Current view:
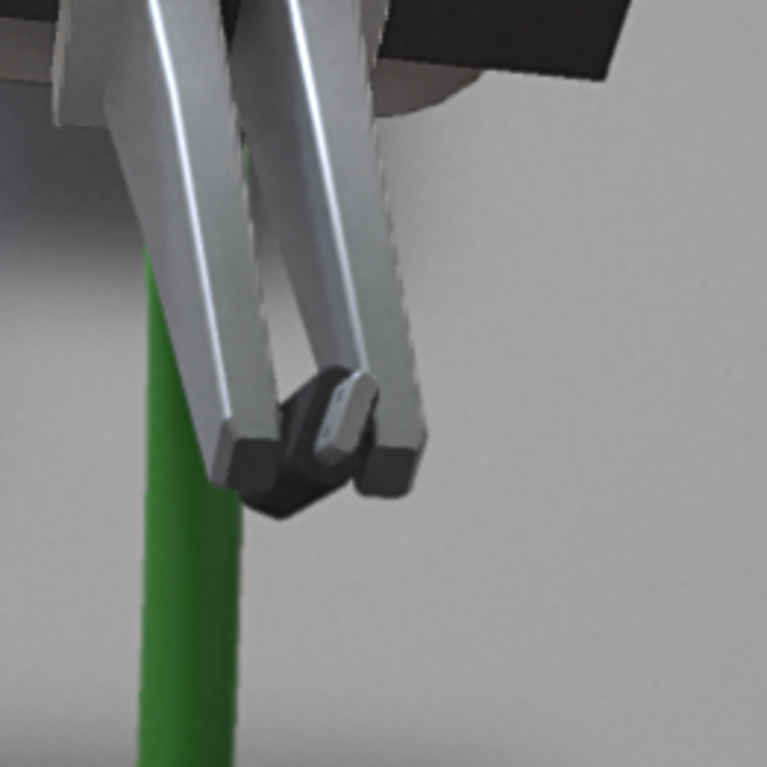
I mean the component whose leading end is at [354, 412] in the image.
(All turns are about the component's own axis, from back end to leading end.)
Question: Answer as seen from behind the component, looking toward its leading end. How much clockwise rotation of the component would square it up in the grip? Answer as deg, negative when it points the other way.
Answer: 19
